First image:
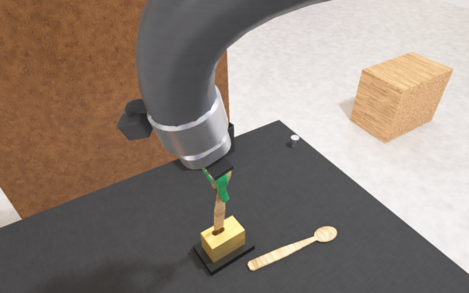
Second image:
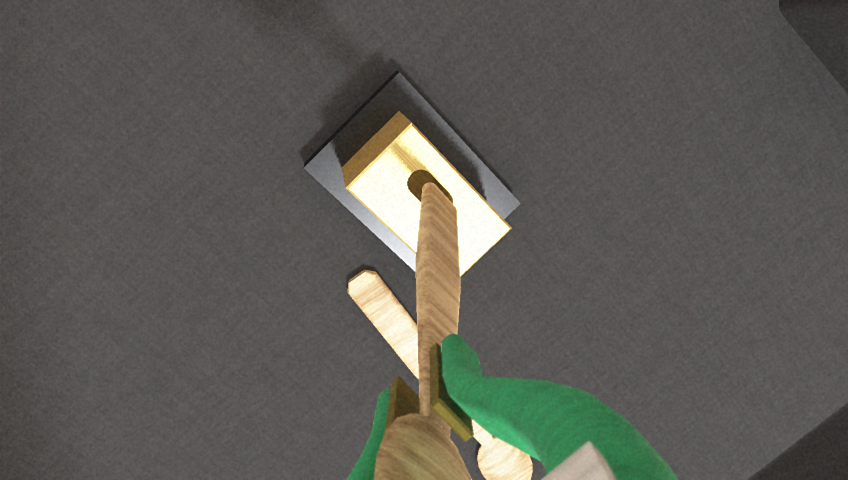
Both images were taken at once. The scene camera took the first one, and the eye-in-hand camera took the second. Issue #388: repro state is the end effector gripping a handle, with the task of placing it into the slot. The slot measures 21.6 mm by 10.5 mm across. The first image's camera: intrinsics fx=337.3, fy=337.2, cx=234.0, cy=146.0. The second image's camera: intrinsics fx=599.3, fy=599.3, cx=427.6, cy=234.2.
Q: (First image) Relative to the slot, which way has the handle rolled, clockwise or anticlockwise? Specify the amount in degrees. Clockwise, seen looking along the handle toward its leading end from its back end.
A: Clockwise, 2 degrees

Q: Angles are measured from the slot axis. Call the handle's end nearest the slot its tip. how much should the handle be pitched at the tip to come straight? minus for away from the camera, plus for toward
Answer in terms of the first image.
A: +13°

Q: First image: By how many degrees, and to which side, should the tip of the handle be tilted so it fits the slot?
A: 3° to the right

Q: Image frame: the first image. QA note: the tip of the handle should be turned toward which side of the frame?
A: Right

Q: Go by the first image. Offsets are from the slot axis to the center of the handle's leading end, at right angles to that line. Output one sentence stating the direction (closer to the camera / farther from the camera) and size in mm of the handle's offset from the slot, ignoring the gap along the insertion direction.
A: The handle is 2.6 mm farther from the camera.

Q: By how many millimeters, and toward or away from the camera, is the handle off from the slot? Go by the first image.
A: 2.6 mm away from the camera.

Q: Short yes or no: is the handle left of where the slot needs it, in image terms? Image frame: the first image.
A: No

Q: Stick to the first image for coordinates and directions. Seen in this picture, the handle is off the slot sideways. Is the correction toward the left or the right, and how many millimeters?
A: Toward the left, 1.0 mm
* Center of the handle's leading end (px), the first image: (218, 227)
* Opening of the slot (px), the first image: (218, 231)
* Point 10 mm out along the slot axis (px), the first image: (218, 227)
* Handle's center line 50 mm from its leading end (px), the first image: (219, 213)
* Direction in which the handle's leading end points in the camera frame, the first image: [-0.06, 0.61, 0.79]
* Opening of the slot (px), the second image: (430, 193)
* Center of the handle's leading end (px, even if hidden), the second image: (439, 196)
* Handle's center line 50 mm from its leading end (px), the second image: (438, 256)
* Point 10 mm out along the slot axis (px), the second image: (435, 199)
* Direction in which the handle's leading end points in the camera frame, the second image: [0.02, -0.42, 0.91]
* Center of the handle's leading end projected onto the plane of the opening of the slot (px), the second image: (437, 193)
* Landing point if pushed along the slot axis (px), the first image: (218, 229)
